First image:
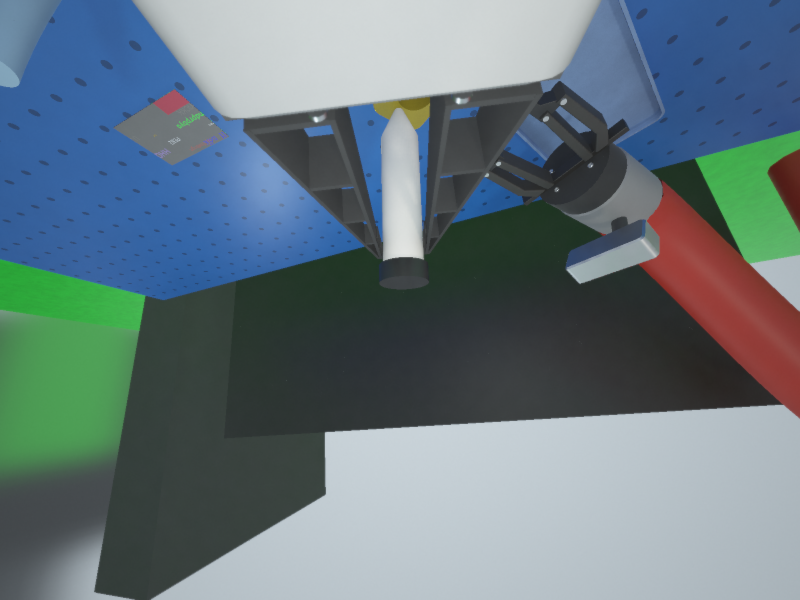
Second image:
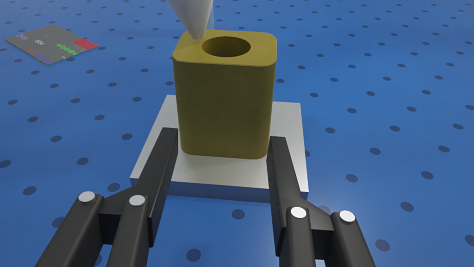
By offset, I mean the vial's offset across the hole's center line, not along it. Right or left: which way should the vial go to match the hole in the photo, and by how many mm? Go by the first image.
Right, 13.6 mm
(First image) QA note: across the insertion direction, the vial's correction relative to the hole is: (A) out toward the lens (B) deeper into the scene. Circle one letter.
A
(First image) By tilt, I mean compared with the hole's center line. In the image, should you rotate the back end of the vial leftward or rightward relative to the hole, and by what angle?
Rightward, 5°
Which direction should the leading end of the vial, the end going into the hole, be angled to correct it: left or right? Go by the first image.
left
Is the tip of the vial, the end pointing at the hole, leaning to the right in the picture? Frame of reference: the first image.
Yes
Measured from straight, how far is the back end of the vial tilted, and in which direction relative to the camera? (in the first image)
5°, away from the camera
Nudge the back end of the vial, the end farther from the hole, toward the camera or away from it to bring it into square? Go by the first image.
Toward the camera
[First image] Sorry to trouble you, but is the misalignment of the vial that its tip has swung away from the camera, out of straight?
No
